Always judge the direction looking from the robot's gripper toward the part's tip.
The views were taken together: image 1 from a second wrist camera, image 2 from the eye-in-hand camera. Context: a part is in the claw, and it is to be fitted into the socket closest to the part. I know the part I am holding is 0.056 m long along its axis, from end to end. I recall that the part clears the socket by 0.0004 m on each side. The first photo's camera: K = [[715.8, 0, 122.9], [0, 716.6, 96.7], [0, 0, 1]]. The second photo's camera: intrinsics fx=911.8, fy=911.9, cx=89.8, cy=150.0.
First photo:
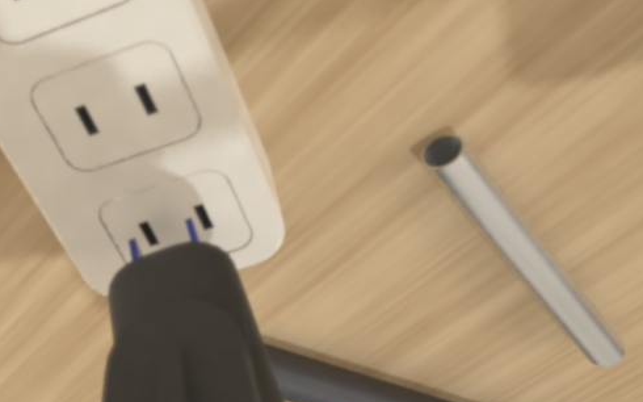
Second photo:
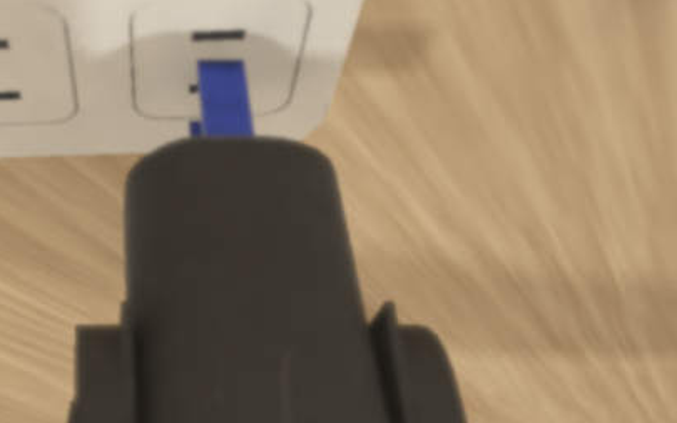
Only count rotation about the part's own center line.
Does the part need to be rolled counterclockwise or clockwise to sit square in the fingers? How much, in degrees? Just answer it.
0.0°
